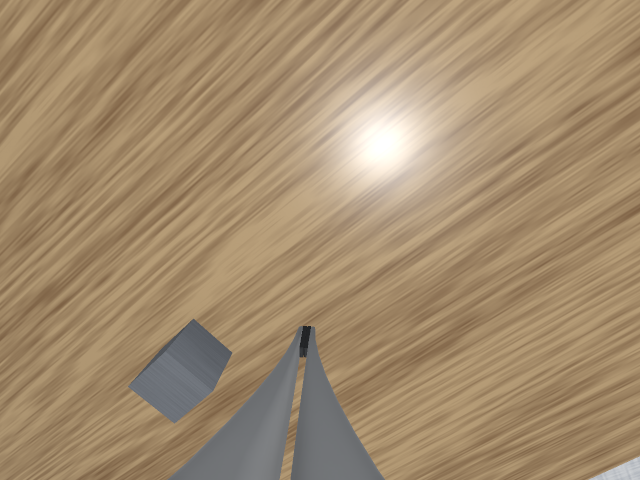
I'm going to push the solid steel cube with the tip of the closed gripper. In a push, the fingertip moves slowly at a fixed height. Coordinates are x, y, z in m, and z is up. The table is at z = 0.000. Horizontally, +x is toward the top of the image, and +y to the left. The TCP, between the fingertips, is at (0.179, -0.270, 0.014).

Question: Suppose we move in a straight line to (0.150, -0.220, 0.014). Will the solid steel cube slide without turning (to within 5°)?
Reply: No

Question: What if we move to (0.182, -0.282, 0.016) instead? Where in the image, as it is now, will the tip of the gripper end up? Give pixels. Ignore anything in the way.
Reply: (331, 326)
